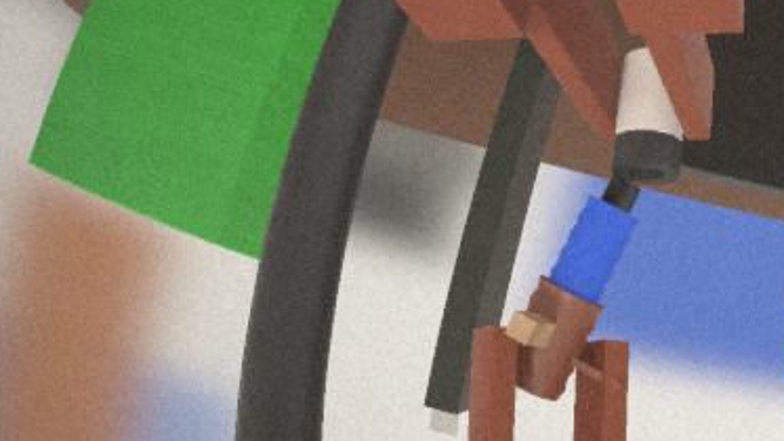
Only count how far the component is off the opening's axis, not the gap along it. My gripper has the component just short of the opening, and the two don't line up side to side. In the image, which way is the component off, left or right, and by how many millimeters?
Left, 3 mm
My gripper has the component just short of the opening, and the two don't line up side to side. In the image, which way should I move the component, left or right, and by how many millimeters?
Right, 3 mm
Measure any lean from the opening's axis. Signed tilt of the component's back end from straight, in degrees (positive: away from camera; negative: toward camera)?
+11°
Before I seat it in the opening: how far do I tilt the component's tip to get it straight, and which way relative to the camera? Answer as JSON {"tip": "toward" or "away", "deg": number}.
{"tip": "away", "deg": 11}
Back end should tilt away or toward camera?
toward
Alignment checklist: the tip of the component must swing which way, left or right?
left
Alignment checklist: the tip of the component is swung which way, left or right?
right
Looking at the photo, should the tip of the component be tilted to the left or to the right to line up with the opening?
To the left.
